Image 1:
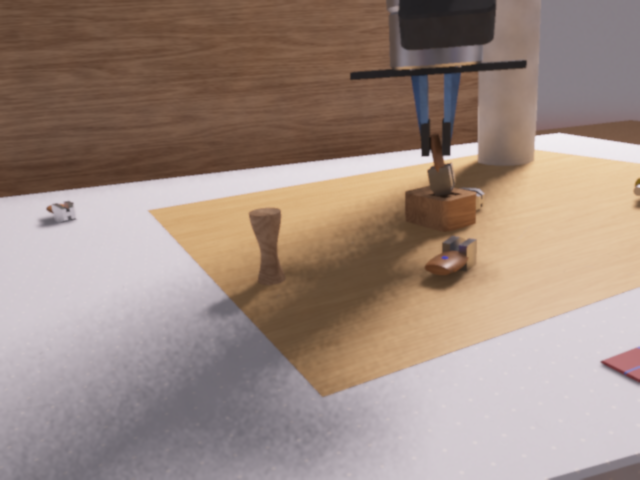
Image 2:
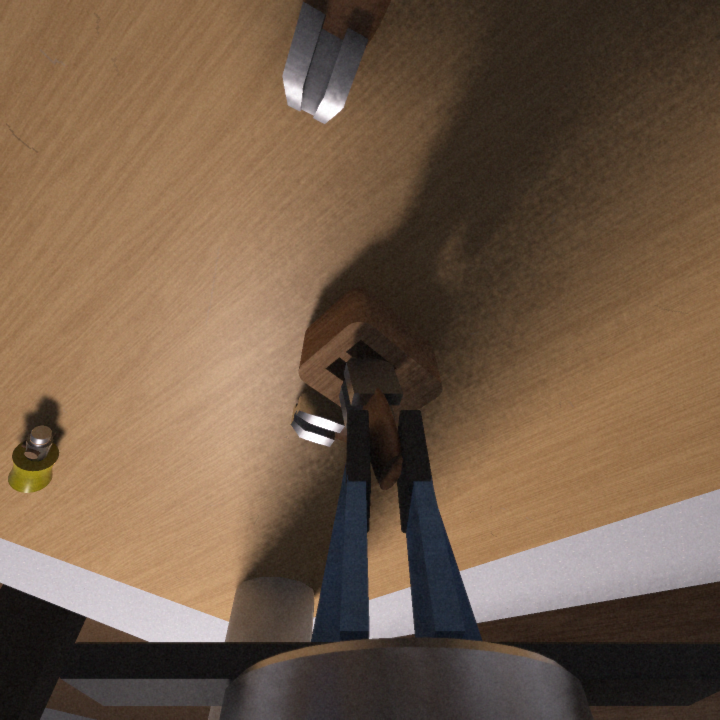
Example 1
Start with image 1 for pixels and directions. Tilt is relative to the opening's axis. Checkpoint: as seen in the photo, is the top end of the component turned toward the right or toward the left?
left
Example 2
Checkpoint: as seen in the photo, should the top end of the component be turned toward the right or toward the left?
right
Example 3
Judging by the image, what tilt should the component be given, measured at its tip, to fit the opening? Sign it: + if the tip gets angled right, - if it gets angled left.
-10°
